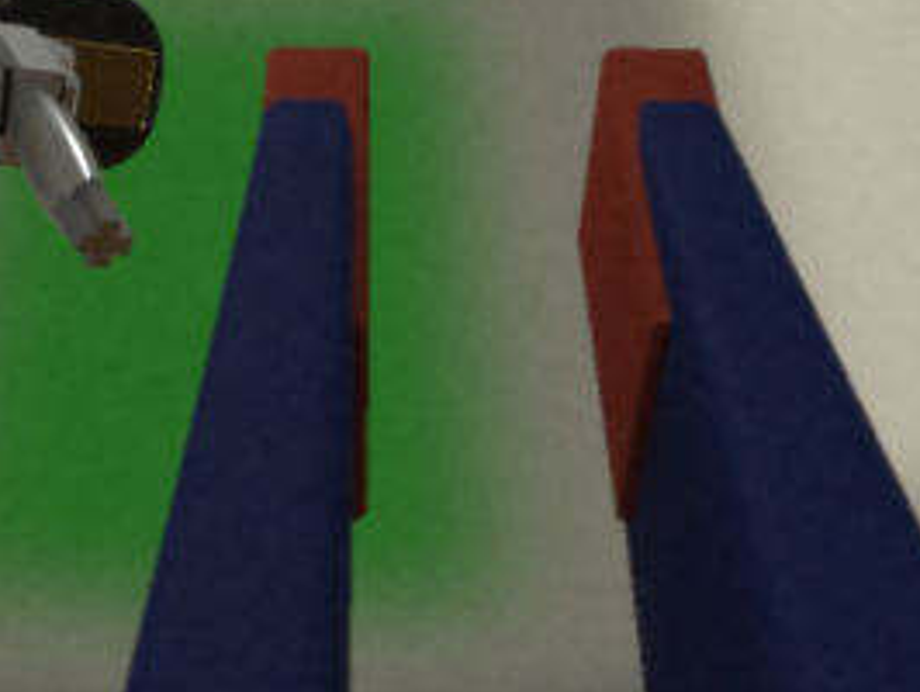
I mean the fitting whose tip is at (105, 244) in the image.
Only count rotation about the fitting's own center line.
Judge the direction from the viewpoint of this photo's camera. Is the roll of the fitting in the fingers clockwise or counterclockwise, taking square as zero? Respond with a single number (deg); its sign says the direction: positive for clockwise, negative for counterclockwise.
0
